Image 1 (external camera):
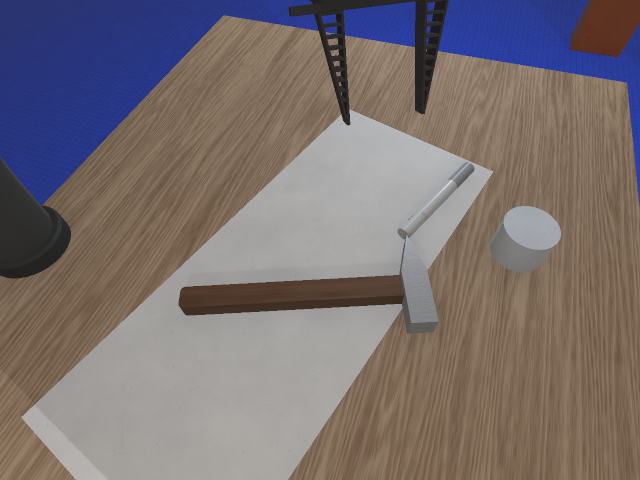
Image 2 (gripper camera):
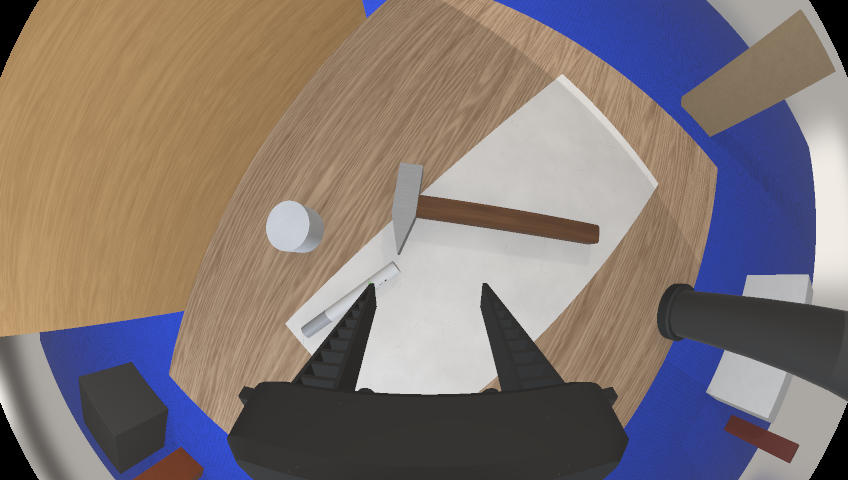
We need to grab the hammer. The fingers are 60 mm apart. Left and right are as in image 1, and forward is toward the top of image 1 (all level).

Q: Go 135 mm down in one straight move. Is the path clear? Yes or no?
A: Yes
